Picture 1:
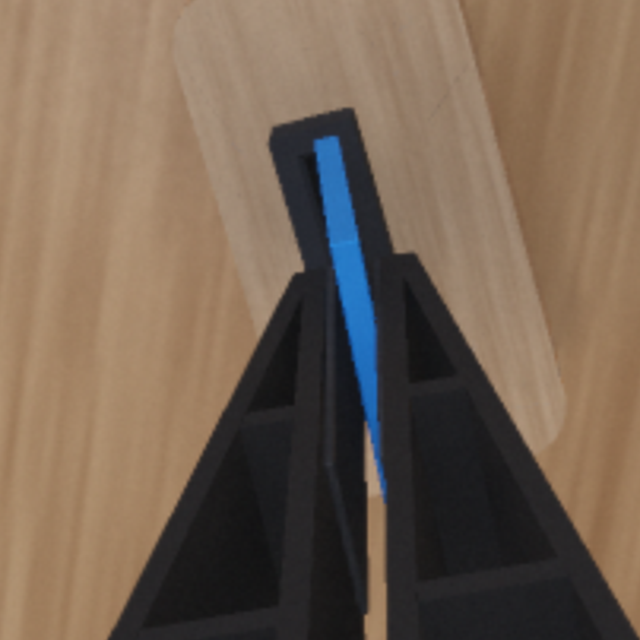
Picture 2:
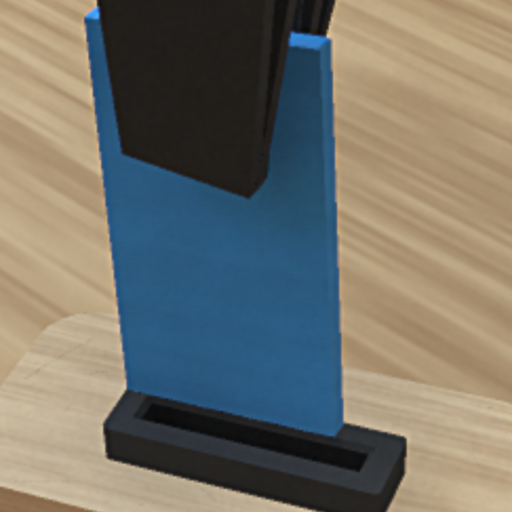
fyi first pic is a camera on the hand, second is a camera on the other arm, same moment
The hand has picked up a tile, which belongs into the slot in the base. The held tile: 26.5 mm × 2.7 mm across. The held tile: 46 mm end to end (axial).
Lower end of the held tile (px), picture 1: (348, 248)
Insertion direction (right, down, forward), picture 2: [0.06, 0.72, 0.69]
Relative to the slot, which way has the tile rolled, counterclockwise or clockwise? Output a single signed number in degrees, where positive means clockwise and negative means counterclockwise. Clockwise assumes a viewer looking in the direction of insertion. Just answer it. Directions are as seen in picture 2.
4
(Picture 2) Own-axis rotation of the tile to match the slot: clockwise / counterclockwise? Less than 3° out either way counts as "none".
Counterclockwise
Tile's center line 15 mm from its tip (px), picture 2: (224, 295)
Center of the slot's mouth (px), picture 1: (348, 264)
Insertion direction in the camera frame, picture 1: [0.03, -0.22, 0.98]
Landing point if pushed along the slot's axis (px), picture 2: (234, 422)
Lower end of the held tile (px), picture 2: (233, 407)
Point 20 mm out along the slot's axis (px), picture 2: (246, 293)
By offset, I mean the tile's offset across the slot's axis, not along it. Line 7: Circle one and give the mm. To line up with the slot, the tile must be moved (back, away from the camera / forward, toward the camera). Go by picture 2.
Forward, toward the camera, 1.9 mm
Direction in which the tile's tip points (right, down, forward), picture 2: [0.08, 0.80, 0.60]
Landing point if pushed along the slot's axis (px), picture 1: (349, 241)
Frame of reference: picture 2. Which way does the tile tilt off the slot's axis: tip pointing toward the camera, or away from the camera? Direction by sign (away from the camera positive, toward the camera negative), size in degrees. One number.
-7
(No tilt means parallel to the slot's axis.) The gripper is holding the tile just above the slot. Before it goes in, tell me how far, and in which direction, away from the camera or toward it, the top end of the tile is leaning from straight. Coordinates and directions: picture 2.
7 degrees, away from the camera
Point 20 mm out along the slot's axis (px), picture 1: (343, 330)
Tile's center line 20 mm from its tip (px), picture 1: (357, 298)
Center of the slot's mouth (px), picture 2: (252, 432)
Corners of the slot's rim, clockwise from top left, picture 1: (303, 160), (330, 153), (391, 366), (365, 372)
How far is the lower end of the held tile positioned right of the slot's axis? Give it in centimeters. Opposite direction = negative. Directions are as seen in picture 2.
-0.21
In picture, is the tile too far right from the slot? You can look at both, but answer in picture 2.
No
